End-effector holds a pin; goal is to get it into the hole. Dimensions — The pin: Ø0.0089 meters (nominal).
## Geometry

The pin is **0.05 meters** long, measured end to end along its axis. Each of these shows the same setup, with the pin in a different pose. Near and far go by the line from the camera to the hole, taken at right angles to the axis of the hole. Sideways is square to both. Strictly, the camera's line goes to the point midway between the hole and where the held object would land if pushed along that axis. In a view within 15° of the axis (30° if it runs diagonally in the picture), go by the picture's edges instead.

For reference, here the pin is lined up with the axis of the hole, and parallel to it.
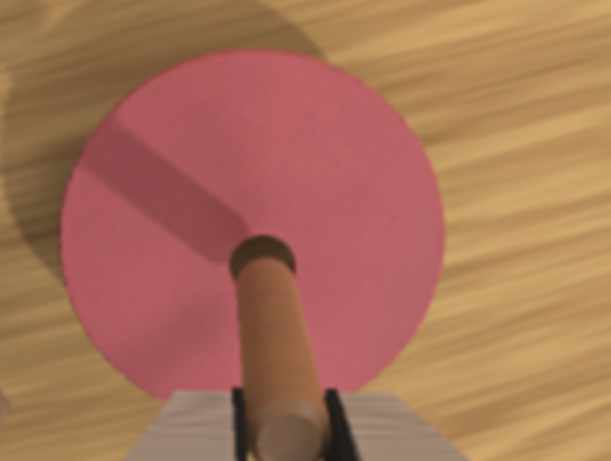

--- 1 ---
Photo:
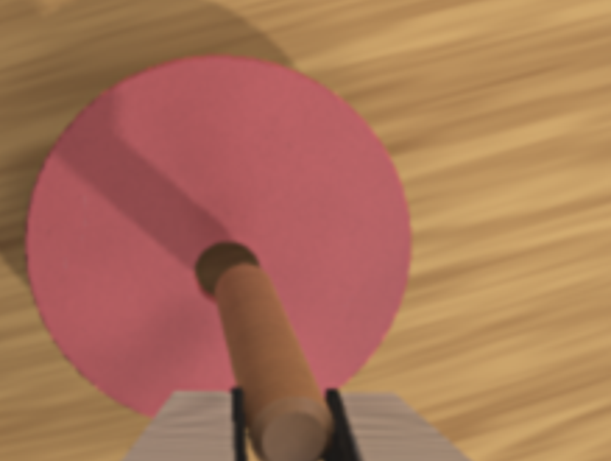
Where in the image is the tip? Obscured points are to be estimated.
[243, 290]

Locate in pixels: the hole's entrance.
[227, 273]

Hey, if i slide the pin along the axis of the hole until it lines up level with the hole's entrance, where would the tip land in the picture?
[242, 274]

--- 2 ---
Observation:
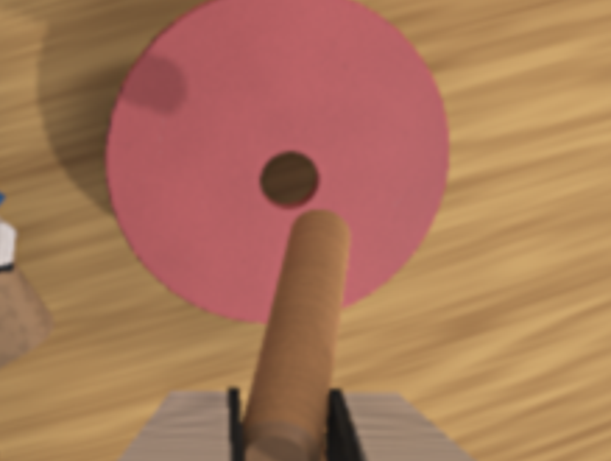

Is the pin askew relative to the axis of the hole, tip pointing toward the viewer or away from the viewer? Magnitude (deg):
1° toward

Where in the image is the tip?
[320, 232]

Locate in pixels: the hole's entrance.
[289, 180]

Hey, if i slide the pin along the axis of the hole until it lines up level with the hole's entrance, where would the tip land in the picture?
[289, 178]
